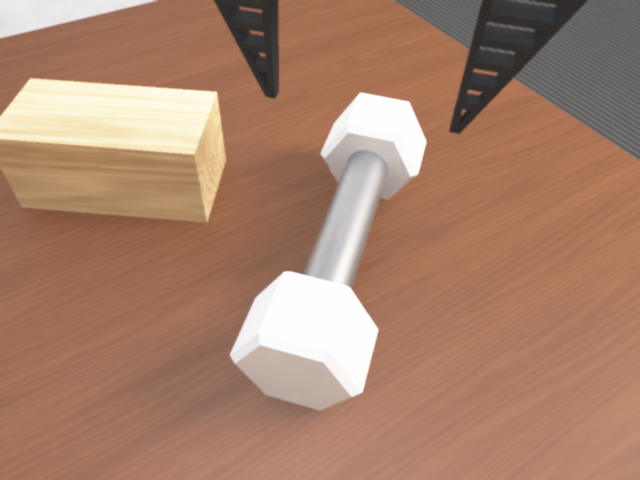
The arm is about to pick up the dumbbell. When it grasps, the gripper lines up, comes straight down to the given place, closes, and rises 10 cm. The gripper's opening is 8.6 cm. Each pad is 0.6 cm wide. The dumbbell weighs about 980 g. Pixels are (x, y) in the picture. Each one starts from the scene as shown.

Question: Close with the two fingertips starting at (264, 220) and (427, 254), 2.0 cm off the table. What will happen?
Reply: It's held firmly, and lifts cleanly.

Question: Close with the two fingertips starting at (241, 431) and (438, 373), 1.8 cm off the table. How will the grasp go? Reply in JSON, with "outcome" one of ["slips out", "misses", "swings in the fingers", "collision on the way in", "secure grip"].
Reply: {"outcome": "slips out"}

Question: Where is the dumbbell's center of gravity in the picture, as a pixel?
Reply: (345, 229)
